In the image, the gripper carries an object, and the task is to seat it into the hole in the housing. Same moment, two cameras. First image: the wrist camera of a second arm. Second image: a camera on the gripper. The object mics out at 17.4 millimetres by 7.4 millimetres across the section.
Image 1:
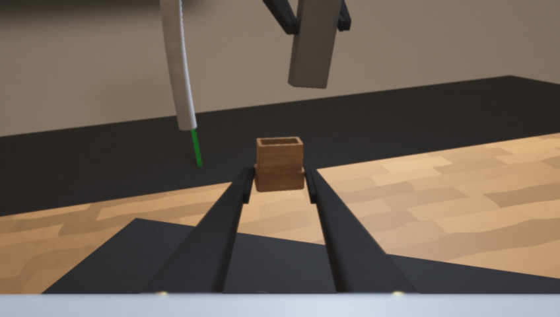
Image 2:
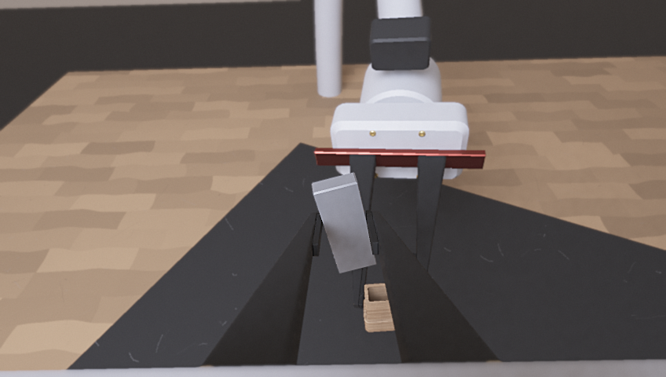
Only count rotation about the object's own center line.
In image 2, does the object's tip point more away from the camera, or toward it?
away
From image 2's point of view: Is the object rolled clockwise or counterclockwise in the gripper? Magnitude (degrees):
counterclockwise, 8°
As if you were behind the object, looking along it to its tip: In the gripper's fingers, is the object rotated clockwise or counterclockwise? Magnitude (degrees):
counterclockwise, 8°
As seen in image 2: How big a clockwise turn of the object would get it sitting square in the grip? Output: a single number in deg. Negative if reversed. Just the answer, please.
+8
